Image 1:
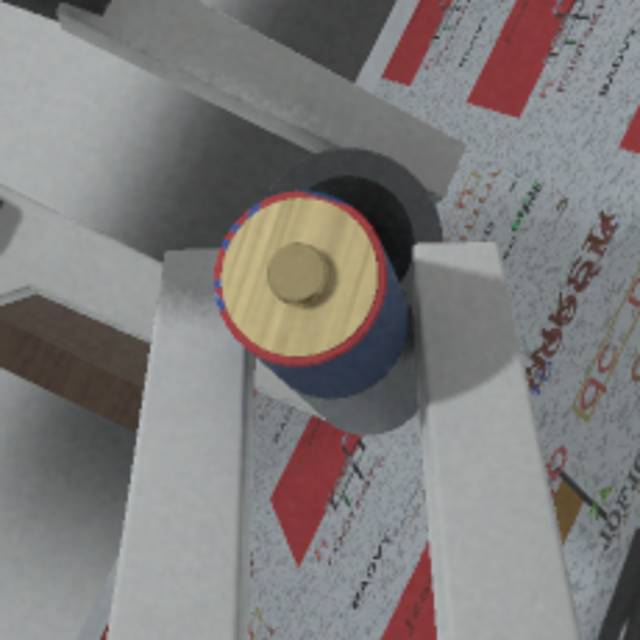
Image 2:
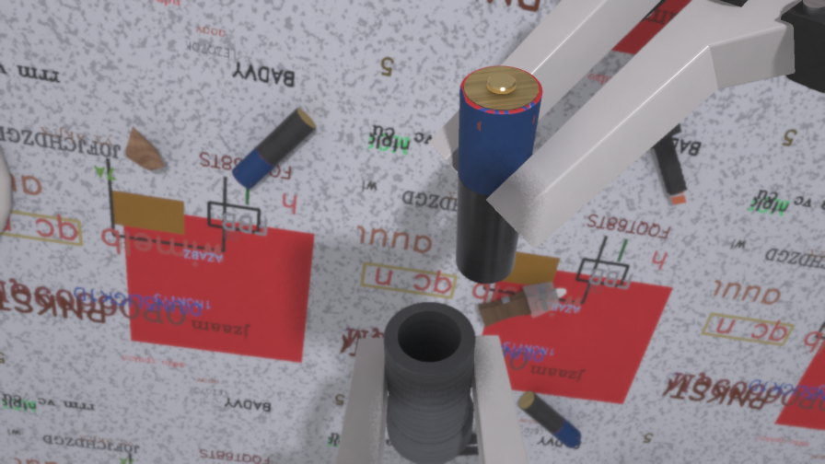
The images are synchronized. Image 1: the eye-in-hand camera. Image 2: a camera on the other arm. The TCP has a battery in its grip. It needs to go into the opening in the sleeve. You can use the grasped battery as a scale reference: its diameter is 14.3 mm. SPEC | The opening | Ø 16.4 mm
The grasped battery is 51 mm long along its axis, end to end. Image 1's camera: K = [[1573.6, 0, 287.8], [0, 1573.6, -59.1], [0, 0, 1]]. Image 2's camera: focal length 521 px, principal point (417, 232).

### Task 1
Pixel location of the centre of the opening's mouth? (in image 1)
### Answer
(348, 241)

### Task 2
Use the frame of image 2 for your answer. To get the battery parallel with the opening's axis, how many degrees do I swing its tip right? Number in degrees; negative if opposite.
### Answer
-1

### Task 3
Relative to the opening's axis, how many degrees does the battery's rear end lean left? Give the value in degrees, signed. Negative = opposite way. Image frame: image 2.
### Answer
1

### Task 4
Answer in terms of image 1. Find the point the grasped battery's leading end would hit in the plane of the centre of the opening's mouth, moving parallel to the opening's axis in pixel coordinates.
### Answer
(365, 376)

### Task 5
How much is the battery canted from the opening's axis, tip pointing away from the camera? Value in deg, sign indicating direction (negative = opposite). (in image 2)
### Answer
9

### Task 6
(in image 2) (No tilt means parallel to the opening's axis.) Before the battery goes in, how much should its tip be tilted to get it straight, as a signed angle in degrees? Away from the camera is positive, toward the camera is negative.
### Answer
-9°

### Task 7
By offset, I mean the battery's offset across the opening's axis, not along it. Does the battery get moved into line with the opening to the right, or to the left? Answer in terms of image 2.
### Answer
left

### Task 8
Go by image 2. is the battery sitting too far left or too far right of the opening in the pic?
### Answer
too far right

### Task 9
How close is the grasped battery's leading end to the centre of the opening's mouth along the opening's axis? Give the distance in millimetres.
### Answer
18 mm

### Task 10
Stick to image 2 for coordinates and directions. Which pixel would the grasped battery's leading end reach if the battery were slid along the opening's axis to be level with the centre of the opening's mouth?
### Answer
(480, 308)

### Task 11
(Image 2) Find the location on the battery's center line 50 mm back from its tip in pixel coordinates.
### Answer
(501, 86)

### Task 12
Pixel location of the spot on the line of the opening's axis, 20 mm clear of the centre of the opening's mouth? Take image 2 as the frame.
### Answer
(429, 281)

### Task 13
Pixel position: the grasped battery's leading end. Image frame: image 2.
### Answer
(484, 261)

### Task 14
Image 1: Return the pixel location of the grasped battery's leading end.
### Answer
(368, 368)

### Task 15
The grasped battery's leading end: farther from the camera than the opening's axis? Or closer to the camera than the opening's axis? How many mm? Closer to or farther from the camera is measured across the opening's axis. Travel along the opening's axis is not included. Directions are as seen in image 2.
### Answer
farther, 10 mm

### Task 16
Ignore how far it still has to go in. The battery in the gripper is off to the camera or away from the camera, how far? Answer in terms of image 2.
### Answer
Away from the camera, 10 mm.

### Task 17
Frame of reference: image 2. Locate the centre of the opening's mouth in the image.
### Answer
(429, 335)

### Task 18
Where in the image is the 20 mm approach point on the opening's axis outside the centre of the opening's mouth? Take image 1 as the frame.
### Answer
(349, 217)

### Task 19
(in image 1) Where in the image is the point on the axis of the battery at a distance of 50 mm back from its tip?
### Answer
(298, 275)

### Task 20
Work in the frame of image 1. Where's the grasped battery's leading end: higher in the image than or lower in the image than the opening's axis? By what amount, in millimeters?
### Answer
lower, 16 mm

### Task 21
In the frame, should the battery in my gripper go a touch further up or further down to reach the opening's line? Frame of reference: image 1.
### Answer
up
